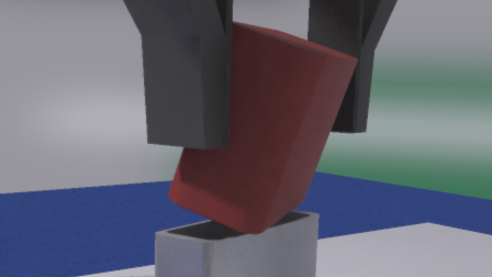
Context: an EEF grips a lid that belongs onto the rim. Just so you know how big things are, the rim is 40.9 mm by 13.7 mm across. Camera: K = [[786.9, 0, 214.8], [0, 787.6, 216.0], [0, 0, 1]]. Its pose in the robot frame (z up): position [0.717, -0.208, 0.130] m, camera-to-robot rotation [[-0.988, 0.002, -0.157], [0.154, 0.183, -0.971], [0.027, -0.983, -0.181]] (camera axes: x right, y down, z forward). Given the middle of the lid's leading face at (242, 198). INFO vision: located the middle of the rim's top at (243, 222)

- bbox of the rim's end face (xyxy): [150, 206, 322, 244]
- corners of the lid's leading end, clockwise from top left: (159, 198), (232, 168), (307, 199), (255, 239)
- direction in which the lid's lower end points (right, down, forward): [-0.32, 0.91, 0.27]
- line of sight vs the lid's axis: 76 deg
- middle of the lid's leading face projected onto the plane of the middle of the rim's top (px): (241, 216)
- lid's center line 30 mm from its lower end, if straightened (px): (247, 51)
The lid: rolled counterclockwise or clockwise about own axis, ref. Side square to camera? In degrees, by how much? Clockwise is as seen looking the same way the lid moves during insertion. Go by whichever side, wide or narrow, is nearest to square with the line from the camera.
clockwise, 12 deg
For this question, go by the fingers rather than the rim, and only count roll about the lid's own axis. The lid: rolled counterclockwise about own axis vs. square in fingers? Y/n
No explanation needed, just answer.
yes
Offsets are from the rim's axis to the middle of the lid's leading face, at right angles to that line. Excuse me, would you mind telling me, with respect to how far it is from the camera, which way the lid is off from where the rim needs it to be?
Too far from the camera
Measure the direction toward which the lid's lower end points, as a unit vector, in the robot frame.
[0.27, -0.15, -0.95]
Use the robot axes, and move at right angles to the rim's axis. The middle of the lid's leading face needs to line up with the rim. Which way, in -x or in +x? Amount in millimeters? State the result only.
+x, 1.0 mm
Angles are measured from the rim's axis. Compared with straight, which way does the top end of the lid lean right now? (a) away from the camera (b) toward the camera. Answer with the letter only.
b
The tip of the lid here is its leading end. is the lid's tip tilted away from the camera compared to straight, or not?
yes
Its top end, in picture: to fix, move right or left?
left
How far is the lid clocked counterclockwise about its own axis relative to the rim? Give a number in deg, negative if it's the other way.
18
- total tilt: 18 deg
